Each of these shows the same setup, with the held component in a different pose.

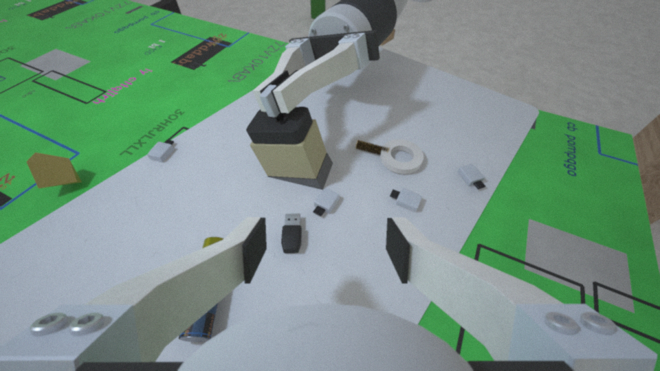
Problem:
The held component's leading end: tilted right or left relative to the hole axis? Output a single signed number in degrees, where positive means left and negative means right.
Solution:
-1.4
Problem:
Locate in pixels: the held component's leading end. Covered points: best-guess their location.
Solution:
[280, 118]
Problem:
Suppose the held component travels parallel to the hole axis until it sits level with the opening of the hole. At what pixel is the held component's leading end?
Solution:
[280, 118]

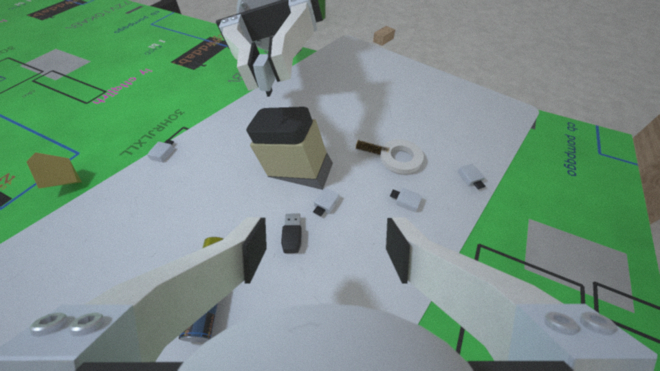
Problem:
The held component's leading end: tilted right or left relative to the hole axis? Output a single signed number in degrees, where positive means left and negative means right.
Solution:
8.4
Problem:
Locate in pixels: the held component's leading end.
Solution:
[269, 93]
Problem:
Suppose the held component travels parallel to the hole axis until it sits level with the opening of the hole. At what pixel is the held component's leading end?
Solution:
[282, 123]

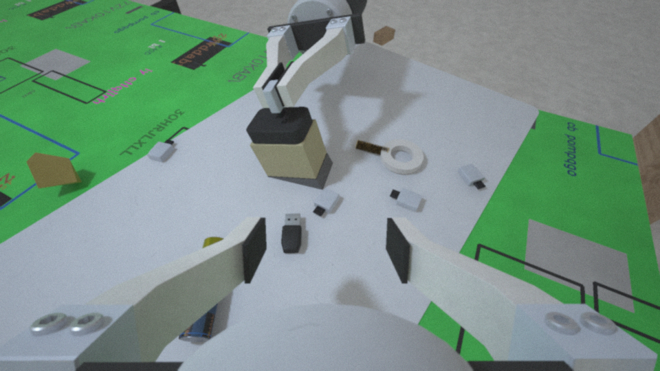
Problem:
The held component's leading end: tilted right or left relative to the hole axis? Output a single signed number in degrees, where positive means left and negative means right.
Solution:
0.0
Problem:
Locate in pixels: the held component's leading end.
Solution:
[282, 114]
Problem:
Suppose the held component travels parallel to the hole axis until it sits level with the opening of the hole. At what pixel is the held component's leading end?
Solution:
[284, 119]

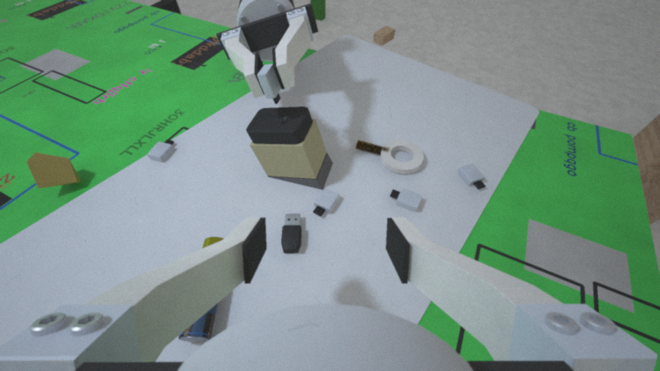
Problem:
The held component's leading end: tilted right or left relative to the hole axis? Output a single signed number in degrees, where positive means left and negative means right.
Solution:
0.4
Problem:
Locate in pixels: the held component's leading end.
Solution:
[277, 101]
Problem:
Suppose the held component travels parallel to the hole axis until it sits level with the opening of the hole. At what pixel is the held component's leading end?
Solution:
[285, 118]

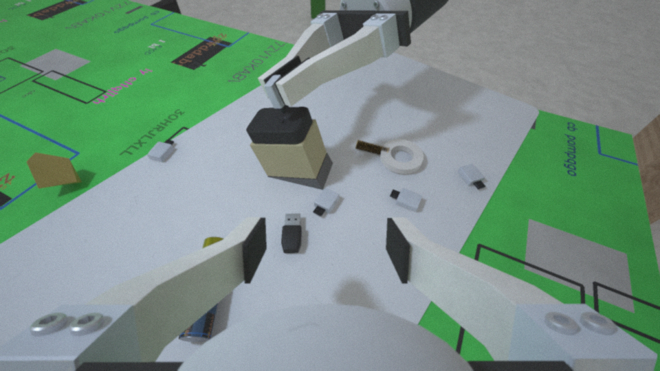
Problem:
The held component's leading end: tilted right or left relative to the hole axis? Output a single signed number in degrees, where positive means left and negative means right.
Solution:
-2.6
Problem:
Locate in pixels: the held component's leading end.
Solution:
[286, 110]
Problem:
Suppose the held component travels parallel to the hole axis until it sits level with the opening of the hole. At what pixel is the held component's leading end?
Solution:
[289, 118]

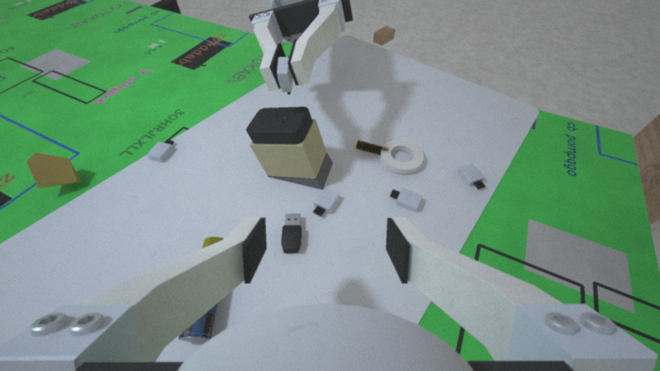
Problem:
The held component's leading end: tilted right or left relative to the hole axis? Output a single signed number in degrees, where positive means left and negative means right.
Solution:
3.6
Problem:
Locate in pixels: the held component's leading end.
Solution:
[289, 90]
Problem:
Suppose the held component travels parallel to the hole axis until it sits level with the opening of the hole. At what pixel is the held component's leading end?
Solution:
[297, 112]

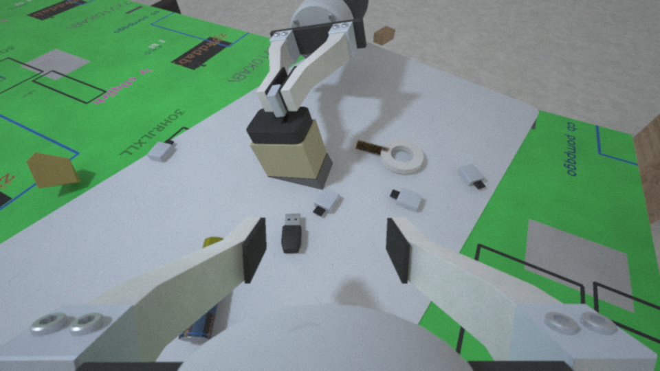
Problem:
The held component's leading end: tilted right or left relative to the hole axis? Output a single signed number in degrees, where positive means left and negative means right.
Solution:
-1.3
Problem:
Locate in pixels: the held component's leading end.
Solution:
[286, 118]
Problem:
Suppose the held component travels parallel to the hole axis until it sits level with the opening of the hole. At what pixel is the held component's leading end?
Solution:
[286, 118]

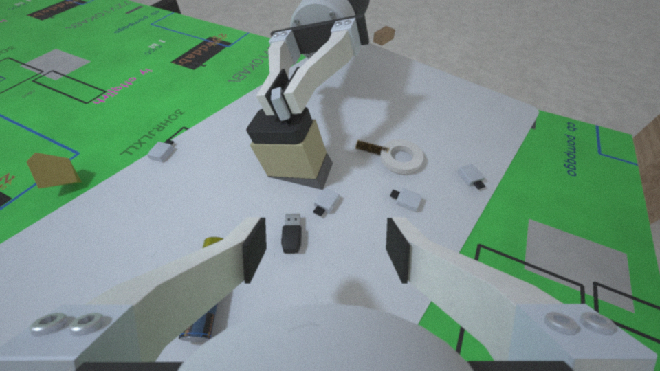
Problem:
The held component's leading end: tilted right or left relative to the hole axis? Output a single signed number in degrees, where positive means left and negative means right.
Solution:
-2.6
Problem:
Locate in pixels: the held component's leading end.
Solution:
[289, 121]
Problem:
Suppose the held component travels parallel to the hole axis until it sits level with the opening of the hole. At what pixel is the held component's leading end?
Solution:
[289, 121]
